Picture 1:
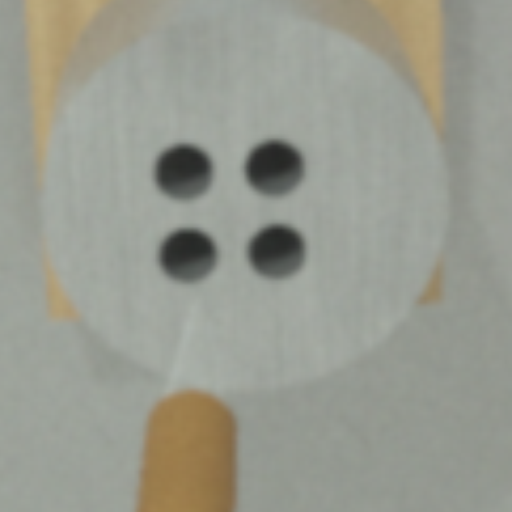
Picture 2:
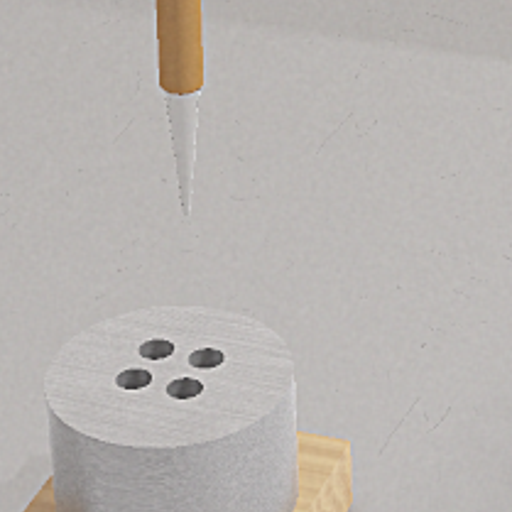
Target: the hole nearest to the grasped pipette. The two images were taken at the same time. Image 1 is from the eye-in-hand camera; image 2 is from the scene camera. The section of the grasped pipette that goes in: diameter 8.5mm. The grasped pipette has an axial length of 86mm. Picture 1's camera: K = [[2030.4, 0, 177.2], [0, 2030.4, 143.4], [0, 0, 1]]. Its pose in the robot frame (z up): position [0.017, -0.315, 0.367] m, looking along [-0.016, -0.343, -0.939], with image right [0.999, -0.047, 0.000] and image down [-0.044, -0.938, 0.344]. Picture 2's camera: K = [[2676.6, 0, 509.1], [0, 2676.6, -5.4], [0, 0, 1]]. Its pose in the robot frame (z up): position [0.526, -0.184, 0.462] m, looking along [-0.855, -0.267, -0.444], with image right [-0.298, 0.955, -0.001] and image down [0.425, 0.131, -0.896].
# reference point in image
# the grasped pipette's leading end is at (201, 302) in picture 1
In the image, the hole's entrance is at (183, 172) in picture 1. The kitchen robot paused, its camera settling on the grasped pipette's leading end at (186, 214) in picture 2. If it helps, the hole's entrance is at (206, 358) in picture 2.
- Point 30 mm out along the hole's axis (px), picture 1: (184, 251)
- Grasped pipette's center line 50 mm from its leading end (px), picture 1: (187, 495)
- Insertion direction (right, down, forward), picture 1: [0.00, -0.34, 0.94]
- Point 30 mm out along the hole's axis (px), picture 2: (199, 256)
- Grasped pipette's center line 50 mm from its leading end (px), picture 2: (179, 27)
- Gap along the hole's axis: 42.9 mm
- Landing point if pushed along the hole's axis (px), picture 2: (196, 361)
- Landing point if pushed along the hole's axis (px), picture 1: (198, 183)
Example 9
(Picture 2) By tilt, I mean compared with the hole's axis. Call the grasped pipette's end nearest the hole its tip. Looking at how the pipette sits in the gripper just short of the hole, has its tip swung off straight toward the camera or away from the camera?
Its tip has swung 2.0° toward the camera.
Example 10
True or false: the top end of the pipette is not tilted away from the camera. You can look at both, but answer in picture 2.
False
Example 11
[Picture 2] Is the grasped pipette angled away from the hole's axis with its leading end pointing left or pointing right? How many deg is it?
Left, 1.3 deg
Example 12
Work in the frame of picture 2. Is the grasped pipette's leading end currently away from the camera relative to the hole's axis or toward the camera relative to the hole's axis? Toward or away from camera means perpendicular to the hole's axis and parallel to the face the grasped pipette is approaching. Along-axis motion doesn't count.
Toward
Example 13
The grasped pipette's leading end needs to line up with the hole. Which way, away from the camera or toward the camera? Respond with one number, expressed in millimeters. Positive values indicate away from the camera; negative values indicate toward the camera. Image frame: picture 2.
1.0
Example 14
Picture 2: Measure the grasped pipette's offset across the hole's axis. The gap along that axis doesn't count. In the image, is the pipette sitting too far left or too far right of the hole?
Left
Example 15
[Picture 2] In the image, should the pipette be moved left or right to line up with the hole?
Right
